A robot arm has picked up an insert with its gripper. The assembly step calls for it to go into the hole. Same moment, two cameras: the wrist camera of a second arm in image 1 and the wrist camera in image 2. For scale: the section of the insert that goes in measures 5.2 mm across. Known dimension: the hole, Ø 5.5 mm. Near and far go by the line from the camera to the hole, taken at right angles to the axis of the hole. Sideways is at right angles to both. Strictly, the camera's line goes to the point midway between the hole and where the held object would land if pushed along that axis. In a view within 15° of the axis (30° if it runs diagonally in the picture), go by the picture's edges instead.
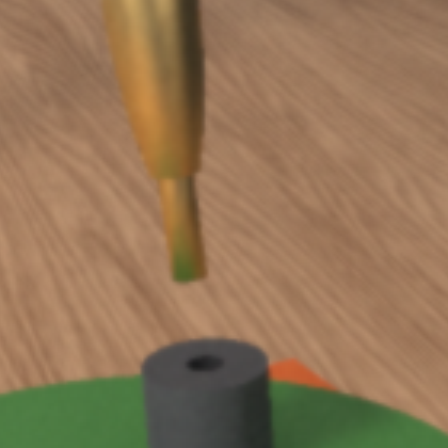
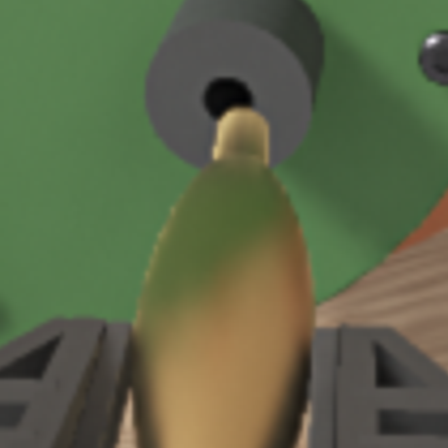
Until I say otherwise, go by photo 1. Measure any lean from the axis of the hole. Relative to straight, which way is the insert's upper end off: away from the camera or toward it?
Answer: Its upper end is off away from the camera.
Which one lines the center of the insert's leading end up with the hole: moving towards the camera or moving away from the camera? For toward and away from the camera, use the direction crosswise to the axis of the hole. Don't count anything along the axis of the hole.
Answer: towards
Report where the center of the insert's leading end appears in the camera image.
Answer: (190, 277)
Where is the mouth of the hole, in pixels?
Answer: (205, 363)
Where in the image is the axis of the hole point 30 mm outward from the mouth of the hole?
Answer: (190, 159)
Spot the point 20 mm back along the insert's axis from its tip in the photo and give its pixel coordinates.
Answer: (169, 136)
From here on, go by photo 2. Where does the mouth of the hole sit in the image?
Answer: (228, 100)
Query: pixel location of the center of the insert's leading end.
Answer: (243, 133)
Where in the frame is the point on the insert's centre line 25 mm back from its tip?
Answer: (234, 235)
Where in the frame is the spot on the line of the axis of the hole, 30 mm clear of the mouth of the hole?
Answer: (179, 233)
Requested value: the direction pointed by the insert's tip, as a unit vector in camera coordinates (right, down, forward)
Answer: [-0.11, -0.40, 0.91]
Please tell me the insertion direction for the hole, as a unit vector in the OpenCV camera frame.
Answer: [0.00, -0.47, 0.88]
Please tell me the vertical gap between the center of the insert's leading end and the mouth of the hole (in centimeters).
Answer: 1.2 cm
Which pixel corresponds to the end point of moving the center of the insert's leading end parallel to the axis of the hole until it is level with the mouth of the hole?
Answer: (258, 87)
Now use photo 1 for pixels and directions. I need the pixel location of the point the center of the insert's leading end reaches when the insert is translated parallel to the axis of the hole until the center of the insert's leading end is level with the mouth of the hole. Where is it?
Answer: (195, 354)
